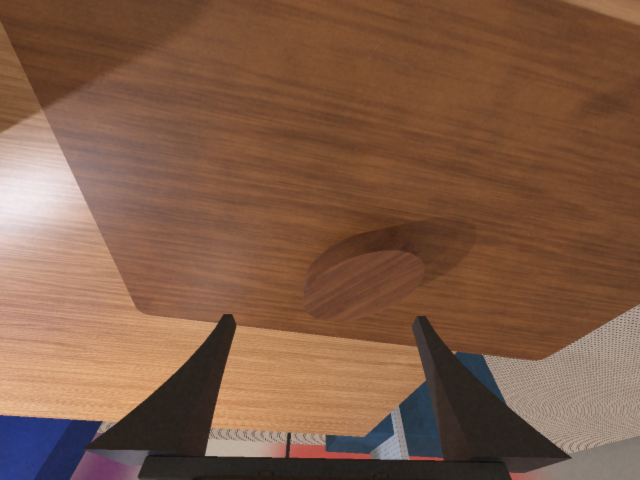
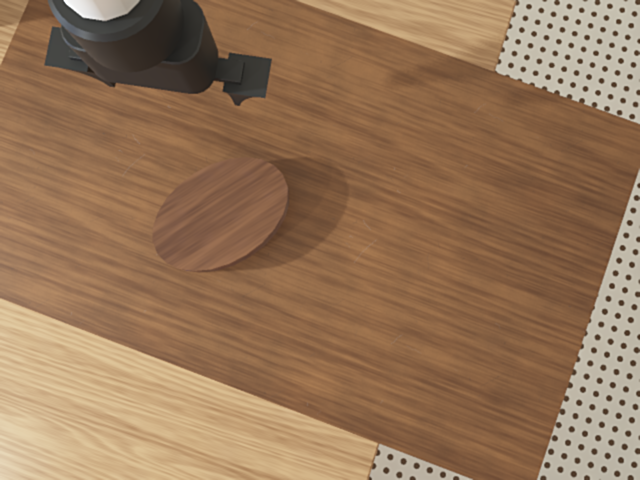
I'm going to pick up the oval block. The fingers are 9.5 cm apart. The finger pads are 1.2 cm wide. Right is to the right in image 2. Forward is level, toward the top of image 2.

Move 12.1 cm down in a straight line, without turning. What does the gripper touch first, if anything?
The table
